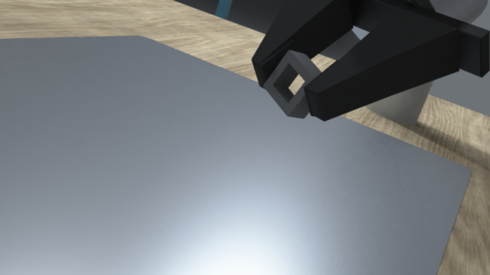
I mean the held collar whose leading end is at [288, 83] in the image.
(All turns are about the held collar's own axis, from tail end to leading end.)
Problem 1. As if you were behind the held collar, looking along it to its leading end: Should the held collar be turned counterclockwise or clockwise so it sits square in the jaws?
clockwise
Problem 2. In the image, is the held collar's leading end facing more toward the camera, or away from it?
toward
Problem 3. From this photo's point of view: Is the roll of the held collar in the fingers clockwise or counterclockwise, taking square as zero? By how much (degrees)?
clockwise, 19°
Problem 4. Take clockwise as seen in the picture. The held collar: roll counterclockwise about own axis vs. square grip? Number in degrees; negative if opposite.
-19
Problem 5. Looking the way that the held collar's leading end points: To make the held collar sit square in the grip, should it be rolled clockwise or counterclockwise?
clockwise
